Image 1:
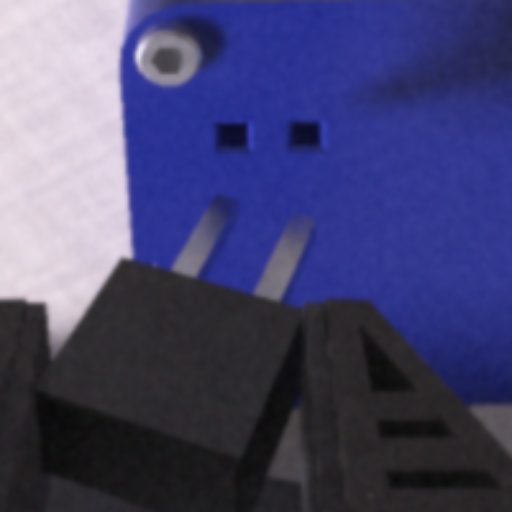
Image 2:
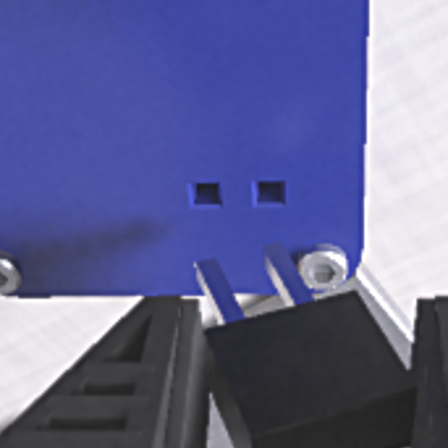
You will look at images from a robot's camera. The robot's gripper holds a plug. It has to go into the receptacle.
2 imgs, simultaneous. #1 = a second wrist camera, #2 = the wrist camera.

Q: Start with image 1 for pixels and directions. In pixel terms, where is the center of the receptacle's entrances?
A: (270, 137)
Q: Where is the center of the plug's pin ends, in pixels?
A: (265, 215)
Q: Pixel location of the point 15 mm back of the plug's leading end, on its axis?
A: (208, 326)
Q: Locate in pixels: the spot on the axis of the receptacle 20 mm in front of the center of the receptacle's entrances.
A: (277, 269)
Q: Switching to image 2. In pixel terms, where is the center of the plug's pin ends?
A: (239, 259)
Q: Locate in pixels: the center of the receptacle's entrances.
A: (236, 195)
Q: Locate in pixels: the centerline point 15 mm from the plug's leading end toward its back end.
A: (283, 343)
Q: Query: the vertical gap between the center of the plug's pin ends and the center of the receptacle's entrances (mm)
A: 12.5
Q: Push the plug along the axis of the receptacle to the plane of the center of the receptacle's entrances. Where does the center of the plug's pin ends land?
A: (243, 194)
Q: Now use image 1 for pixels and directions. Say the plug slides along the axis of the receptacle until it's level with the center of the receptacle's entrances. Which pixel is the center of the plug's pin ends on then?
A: (262, 137)
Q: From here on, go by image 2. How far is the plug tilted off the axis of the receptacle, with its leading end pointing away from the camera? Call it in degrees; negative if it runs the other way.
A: 3
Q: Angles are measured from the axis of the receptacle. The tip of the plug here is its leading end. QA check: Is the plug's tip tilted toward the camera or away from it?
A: The tip is tilted 3° away from the camera.
